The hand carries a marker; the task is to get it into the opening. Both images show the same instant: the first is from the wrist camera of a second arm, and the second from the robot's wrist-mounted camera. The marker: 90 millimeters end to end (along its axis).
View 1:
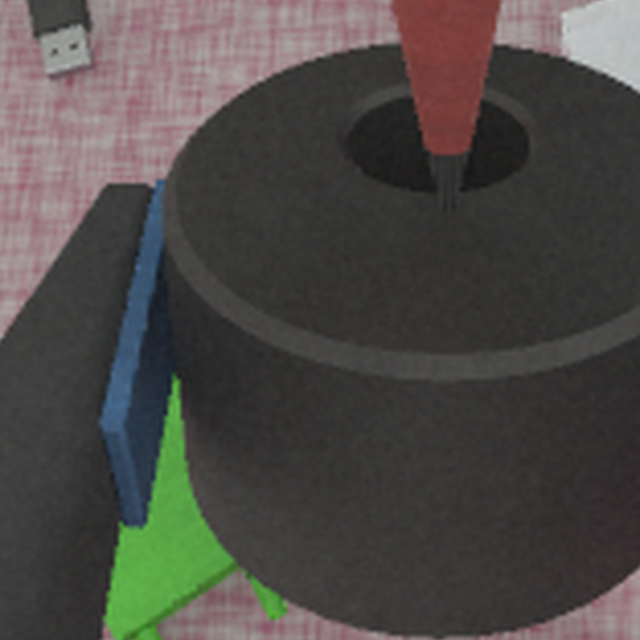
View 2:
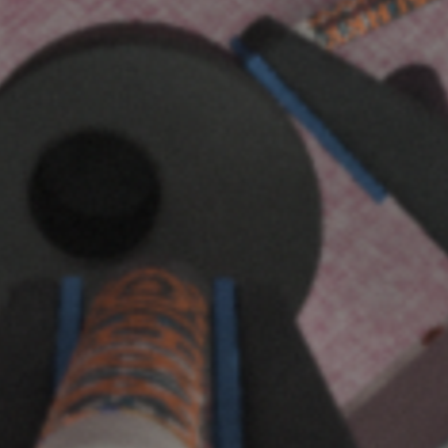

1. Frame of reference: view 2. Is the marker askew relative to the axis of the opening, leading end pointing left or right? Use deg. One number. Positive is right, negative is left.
3

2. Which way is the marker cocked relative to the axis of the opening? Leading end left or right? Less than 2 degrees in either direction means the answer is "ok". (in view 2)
right

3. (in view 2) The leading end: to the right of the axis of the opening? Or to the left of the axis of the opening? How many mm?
right, 9.5 mm

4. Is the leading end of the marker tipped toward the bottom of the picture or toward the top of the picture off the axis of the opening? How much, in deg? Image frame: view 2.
down, 2 degrees

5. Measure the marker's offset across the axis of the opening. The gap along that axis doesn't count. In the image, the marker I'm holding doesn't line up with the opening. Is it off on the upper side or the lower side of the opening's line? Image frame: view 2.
lower

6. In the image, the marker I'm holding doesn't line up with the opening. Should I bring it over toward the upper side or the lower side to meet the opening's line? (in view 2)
upper

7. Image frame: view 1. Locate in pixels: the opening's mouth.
(438, 133)

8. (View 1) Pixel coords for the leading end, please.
(447, 207)

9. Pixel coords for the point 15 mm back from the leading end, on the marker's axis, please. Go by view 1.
(447, 60)

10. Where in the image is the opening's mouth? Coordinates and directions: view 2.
(93, 197)

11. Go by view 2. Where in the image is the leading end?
(164, 261)

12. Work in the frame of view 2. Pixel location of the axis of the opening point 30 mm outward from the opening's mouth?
(81, 250)

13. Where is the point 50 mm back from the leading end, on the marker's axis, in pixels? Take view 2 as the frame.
(141, 370)

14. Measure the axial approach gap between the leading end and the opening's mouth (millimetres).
0.5 mm

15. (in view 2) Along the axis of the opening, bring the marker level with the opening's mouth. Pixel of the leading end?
(164, 260)

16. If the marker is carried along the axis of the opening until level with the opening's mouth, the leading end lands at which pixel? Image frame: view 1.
(447, 212)
